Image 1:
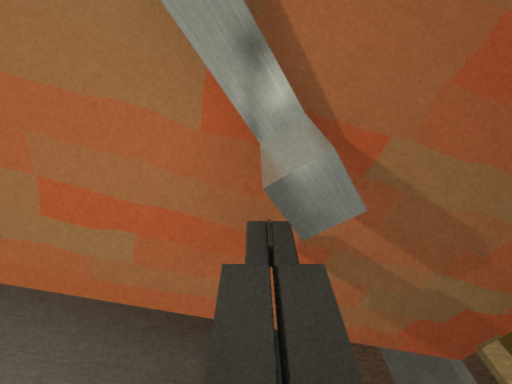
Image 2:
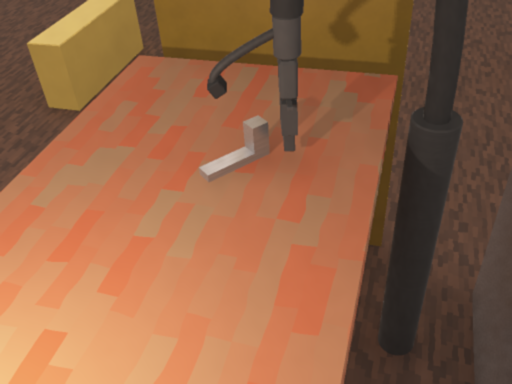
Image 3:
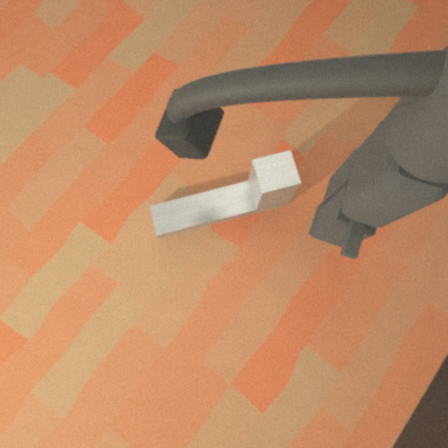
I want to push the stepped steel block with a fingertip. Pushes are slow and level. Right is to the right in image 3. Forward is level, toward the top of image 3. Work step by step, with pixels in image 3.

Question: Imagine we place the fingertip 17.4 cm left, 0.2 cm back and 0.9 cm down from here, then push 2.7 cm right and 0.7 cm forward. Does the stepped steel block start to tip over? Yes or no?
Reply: Center of mass: (242, 195)
Path: (129, 227) to (159, 220)
The push is 1.1 cm up, and the edge of the base is 4.1 cm past the center of mass.
Tipping takes table friction over about 3.7, and most tables have less.
Answer: No
